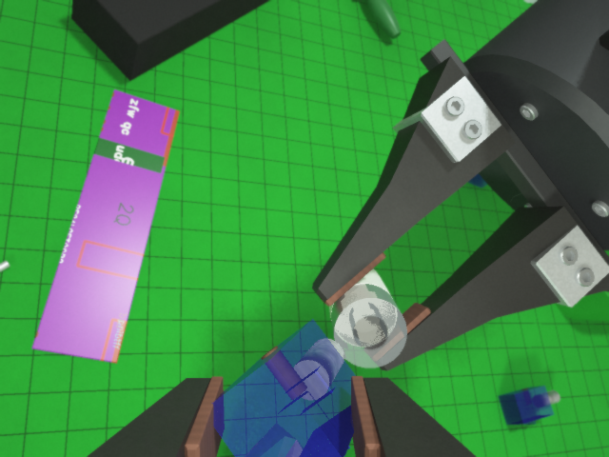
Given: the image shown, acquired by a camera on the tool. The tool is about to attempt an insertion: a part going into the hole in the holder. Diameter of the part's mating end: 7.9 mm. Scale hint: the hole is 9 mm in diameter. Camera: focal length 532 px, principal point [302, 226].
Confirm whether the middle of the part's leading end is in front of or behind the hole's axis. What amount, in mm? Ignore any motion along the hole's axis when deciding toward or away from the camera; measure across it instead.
5.0 mm in front
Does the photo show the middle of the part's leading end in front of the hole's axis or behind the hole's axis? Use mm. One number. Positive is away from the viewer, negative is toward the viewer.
-5.0
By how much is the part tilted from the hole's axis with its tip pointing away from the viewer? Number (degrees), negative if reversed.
9
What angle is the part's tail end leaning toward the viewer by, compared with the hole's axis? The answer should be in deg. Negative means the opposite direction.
9
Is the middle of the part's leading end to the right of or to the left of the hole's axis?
left
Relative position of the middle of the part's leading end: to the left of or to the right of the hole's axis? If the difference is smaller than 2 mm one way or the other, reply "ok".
left
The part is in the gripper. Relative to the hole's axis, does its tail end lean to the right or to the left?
left
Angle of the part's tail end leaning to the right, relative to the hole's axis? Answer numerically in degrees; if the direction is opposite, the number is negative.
-13
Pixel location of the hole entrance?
[370, 333]
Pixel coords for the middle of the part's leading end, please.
[327, 355]
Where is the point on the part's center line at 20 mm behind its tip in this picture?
[305, 386]
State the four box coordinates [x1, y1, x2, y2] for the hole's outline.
[353, 316, 387, 349]
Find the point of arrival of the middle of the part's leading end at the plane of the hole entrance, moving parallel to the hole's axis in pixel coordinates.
[323, 325]
